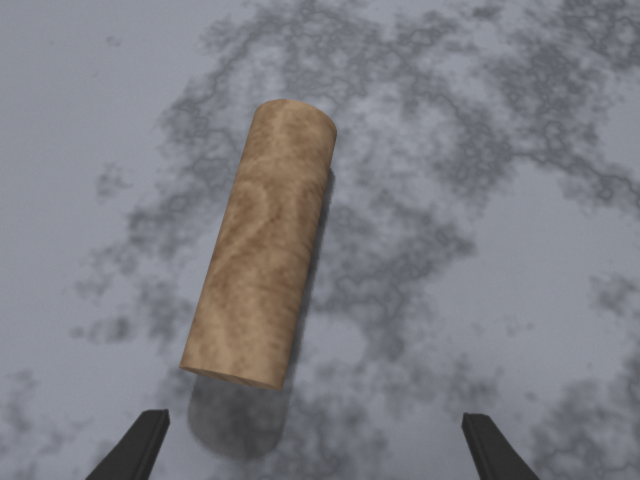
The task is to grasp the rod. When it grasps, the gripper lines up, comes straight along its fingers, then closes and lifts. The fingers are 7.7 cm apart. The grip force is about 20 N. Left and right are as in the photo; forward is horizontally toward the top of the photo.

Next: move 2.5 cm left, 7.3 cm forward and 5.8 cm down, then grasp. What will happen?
It's held firmly, and lifts cleanly.

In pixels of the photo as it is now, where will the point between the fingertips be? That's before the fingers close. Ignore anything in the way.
[259, 241]

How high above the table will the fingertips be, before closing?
1.8 cm
